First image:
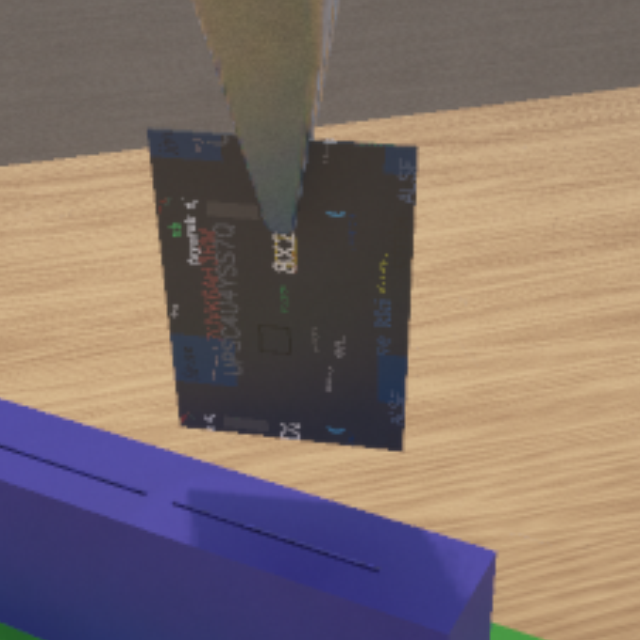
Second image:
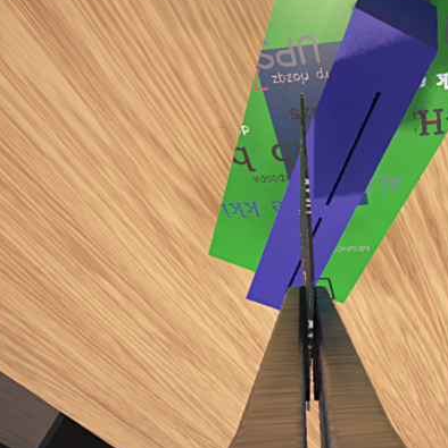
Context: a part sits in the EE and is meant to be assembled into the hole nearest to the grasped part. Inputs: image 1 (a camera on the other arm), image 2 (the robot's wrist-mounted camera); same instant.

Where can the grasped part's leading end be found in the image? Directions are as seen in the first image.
(290, 438)
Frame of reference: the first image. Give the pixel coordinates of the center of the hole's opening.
(271, 535)
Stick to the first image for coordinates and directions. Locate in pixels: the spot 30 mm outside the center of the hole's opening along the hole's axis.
(268, 428)
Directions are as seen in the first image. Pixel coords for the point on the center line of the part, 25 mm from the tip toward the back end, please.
(287, 362)
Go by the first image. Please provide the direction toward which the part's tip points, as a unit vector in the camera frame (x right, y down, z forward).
[0.04, 0.78, 0.63]
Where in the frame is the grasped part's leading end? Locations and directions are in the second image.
(301, 166)
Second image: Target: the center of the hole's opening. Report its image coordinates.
(350, 154)
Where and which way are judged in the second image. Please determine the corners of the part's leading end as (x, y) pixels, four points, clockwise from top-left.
(300, 96), (303, 97), (302, 222), (299, 222)
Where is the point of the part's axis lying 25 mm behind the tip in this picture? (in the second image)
(303, 205)
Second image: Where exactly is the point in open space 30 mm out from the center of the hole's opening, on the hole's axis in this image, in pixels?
(340, 197)
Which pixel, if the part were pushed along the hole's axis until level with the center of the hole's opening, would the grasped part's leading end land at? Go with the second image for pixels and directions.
(309, 144)
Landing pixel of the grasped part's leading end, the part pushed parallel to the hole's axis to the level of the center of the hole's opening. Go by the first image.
(290, 493)
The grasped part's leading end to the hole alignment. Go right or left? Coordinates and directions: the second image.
Right
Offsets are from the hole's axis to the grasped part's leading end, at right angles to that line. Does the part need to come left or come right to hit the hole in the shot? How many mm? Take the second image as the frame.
Right, 16.4 mm
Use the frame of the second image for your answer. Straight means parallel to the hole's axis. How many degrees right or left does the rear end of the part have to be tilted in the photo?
12° left.
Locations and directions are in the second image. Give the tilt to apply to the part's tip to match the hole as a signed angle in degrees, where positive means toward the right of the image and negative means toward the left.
+12°
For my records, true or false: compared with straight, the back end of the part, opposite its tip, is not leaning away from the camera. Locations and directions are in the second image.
True
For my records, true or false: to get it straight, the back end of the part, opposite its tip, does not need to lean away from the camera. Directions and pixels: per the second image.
False
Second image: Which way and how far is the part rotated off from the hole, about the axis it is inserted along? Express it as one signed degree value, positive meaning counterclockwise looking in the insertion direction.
+18°
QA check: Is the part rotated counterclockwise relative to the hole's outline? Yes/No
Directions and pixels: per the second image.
Yes
